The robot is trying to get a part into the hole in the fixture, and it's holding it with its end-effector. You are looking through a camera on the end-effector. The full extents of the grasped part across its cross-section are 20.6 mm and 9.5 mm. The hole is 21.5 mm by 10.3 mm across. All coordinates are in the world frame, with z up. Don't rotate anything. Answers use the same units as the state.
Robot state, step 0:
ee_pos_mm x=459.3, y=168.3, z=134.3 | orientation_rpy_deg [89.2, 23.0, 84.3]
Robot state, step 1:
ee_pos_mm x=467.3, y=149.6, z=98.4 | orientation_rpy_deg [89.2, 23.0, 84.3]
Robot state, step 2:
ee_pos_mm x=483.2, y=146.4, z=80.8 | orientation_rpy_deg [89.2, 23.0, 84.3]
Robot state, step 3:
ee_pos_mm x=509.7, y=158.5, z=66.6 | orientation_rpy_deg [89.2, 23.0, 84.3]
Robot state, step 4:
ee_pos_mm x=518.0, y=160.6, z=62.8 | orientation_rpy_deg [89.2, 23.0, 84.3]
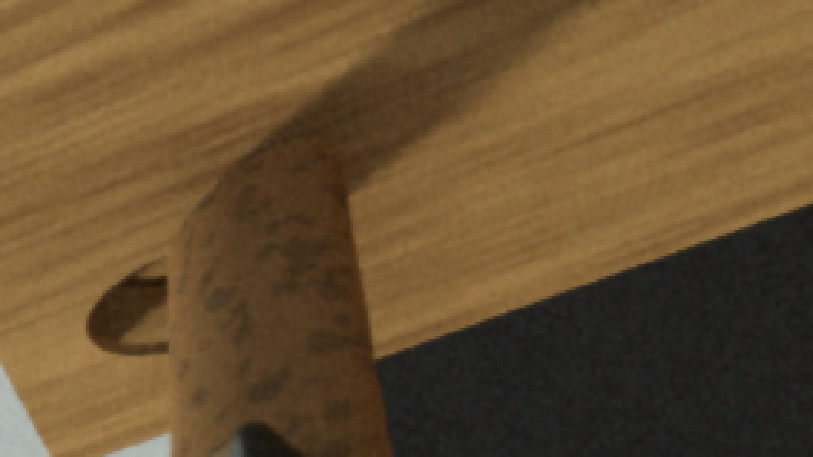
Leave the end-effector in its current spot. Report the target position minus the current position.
x=0.0, y=0.0, z=0.0
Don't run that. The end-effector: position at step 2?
x=483.2, y=146.4, z=80.8
